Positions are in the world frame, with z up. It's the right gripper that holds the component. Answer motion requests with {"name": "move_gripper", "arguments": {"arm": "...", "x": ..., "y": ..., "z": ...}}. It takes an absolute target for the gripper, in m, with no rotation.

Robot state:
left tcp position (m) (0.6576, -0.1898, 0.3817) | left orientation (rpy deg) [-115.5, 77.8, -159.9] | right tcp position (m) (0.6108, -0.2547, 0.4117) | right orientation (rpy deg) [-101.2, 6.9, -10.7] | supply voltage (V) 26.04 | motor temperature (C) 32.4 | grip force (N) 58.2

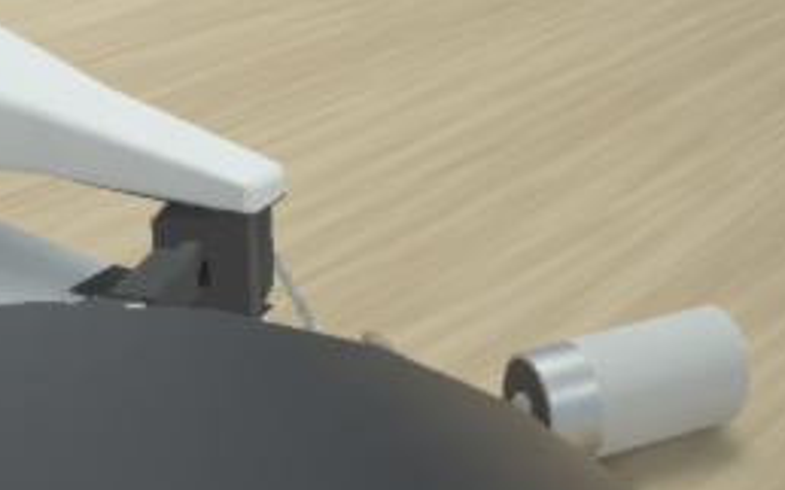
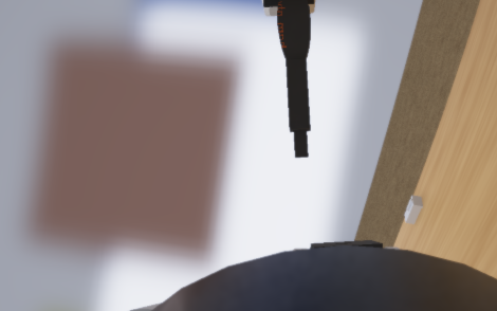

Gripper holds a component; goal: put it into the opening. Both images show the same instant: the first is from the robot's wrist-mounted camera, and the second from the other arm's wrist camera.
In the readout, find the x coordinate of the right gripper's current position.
0.6108
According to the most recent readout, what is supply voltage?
26.04 V
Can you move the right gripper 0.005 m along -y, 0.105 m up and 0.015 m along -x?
{"name": "move_gripper", "arguments": {"arm": "right", "x": 0.5958, "y": -0.2597, "z": 0.5167}}
